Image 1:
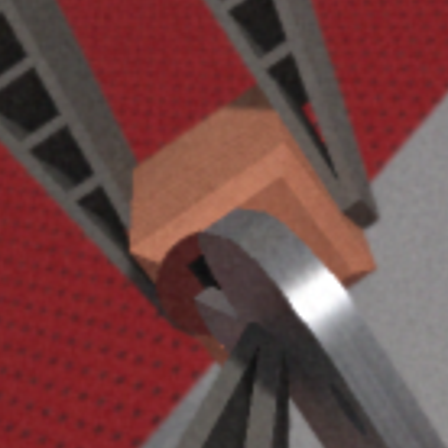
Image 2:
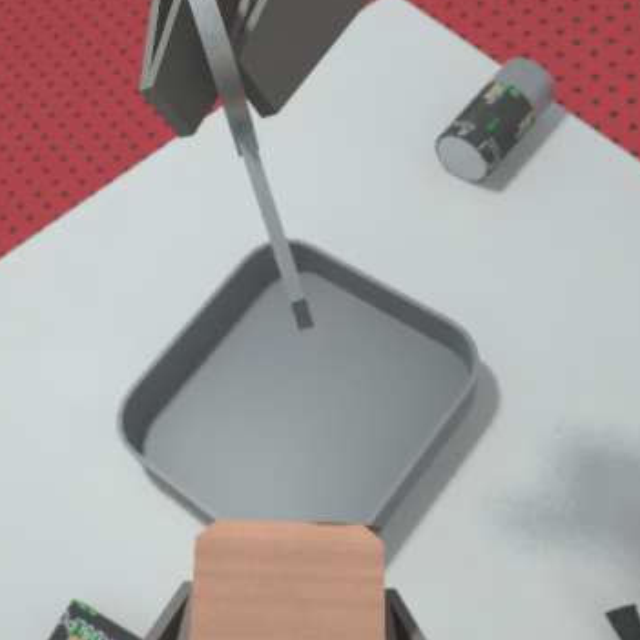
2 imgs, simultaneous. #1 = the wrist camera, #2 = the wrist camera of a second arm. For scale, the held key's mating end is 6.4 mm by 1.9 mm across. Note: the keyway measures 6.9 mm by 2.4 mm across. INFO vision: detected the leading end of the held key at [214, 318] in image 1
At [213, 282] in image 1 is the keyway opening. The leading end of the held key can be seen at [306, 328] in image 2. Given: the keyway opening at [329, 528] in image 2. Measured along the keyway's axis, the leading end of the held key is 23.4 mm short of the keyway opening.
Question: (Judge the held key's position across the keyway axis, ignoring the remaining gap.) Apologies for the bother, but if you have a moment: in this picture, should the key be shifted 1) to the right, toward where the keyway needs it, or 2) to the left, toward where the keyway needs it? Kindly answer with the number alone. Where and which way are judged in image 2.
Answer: 1

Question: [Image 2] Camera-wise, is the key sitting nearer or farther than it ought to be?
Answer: nearer

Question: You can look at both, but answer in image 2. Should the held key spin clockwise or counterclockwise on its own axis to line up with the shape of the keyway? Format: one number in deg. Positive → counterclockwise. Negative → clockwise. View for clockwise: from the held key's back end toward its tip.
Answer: 4

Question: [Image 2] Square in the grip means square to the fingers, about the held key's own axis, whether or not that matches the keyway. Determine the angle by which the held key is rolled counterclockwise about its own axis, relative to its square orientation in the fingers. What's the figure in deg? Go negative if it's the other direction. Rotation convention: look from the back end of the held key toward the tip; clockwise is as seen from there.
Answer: 34

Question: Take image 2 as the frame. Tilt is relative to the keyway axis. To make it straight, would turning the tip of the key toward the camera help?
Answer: Yes

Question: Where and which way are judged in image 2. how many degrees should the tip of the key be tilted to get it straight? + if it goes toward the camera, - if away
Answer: +10°

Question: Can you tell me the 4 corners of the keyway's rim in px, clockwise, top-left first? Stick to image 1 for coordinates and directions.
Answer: [186, 264], [204, 252], [240, 300], [222, 312]

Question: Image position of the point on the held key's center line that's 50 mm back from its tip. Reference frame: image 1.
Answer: [388, 406]

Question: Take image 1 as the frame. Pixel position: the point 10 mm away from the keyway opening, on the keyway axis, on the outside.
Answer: [217, 322]

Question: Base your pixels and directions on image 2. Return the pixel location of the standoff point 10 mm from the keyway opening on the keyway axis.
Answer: [329, 446]

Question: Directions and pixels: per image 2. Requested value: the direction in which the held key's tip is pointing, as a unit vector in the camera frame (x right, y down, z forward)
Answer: [0.29, 0.95, -0.15]

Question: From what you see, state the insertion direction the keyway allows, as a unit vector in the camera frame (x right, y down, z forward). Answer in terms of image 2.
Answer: [-0.04, 0.96, -0.29]

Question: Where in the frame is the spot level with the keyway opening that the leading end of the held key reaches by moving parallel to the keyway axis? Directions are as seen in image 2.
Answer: [303, 522]

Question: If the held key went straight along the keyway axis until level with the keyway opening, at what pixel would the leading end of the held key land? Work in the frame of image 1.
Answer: [206, 226]

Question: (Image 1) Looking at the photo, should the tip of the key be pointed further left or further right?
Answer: It should be pointed further right.

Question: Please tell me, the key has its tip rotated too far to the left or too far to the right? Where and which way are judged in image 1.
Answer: Too far to the left.
